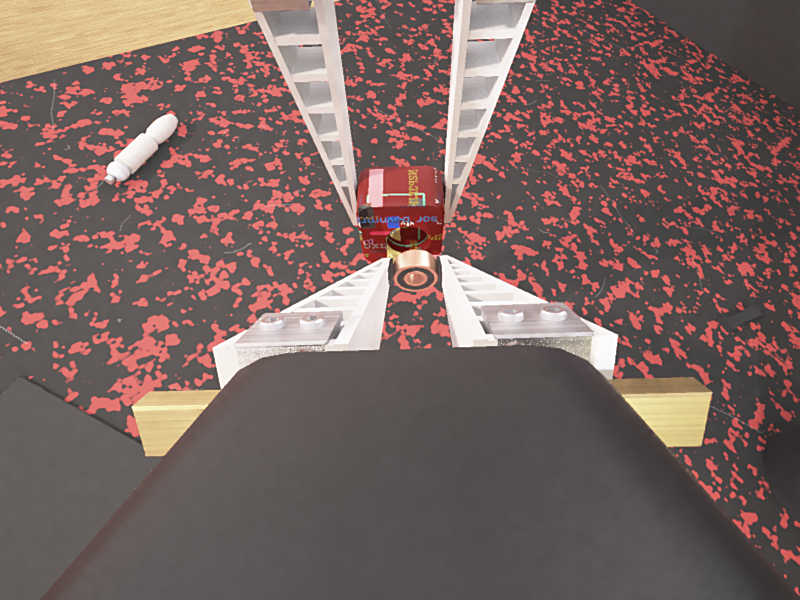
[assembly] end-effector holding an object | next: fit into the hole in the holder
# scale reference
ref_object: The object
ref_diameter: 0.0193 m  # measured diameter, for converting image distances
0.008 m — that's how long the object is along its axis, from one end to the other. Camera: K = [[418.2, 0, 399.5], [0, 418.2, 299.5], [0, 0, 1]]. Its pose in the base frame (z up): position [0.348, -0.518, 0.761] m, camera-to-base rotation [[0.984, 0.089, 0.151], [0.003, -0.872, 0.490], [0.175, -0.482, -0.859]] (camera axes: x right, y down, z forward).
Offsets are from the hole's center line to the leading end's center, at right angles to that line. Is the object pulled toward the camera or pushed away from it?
pulled
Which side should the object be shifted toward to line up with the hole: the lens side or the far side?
the far side
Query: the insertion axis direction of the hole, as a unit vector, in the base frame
[0.00, 1.00, -0.03]
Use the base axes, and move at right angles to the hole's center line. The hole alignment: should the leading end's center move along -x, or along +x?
-x
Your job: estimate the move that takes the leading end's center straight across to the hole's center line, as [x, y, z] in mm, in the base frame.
[-2.5, -0.1, -3.9]
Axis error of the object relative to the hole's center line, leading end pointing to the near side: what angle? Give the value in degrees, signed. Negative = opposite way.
-3
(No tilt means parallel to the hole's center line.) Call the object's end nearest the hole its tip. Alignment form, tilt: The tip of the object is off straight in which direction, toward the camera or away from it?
The tip is off straight by 3° away from the camera.
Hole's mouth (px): (407, 241)
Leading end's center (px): (415, 264)
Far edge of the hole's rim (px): (408, 254)
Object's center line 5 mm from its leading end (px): (415, 273)
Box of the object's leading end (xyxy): [393, 250, 436, 277]
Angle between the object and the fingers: 38°
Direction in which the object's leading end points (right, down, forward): [0.00, -0.82, 0.57]
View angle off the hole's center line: 51°
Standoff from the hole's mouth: 15.5 mm
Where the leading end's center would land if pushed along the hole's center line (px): (414, 237)
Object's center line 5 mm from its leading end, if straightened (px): (415, 273)
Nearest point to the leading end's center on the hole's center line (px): (408, 268)
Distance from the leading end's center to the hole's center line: 4.6 mm
